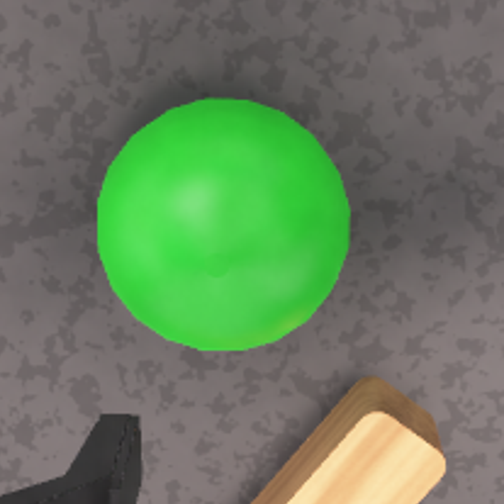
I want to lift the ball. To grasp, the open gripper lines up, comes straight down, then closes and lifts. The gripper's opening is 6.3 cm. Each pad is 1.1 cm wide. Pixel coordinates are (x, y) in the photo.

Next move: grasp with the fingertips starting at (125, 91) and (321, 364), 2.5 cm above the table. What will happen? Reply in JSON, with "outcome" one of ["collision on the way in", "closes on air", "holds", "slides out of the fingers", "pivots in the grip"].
{"outcome": "holds"}
